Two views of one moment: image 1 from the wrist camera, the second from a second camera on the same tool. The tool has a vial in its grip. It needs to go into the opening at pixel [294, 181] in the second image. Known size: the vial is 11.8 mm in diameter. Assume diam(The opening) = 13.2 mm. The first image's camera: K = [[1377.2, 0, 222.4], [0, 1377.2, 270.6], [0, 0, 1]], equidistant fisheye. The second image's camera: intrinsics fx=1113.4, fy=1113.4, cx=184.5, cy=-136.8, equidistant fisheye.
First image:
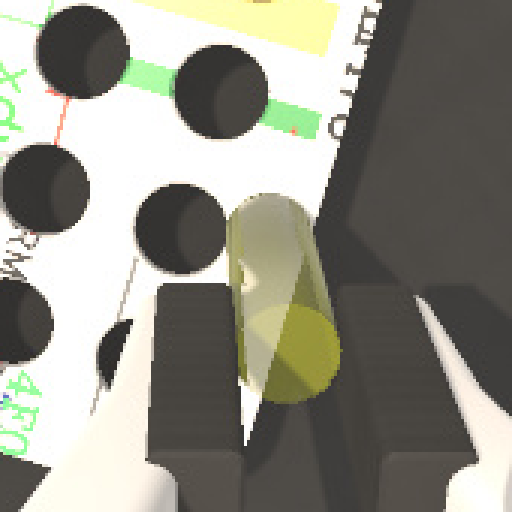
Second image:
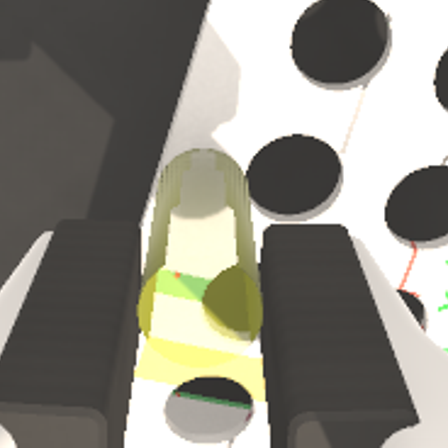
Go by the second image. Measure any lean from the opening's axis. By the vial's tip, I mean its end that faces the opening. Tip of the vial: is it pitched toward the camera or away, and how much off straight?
Away, 10°
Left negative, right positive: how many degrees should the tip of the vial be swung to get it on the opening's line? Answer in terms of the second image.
-2°
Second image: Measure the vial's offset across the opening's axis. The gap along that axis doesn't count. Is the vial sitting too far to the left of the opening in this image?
Yes
